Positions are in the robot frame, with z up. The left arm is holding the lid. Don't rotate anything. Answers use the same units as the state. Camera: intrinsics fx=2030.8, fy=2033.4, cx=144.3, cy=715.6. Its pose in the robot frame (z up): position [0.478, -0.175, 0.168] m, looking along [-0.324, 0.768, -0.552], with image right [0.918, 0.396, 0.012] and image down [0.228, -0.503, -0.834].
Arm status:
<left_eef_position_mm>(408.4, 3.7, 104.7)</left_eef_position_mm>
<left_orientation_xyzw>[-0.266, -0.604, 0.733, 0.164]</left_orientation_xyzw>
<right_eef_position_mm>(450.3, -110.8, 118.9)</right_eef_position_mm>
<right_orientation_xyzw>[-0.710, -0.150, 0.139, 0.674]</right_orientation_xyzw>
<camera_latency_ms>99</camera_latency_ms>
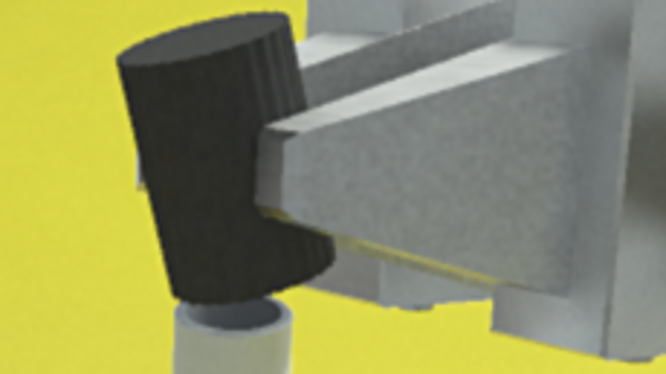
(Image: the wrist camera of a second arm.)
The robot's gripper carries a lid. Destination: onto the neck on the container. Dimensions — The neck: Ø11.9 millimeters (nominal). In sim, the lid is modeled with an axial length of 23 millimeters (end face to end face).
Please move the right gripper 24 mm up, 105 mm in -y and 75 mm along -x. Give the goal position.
(375.3, -215.8, 142.9)
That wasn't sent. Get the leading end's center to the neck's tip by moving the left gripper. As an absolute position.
(407.1, 2.0, 101.2)
